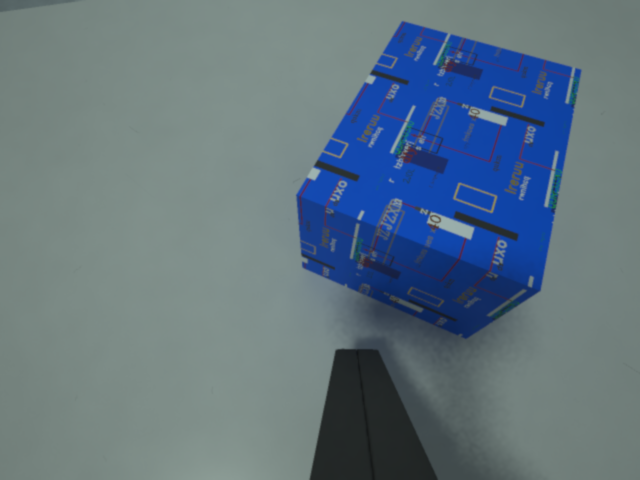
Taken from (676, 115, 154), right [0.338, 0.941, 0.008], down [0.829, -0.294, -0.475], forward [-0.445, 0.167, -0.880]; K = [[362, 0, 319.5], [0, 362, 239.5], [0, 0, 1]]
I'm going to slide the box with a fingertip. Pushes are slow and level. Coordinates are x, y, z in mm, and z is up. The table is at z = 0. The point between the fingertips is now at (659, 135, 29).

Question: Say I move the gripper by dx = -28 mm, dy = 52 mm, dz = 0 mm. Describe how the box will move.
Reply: It slides, and turns counterclockwise by about 15° (seen from above).

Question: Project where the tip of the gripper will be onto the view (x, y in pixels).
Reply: (449, 241)

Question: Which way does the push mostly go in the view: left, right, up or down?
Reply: up

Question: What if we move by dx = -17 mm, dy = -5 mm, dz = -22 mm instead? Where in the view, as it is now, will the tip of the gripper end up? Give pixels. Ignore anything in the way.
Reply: (324, 331)

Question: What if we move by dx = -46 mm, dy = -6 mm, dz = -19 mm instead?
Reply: (298, 267)
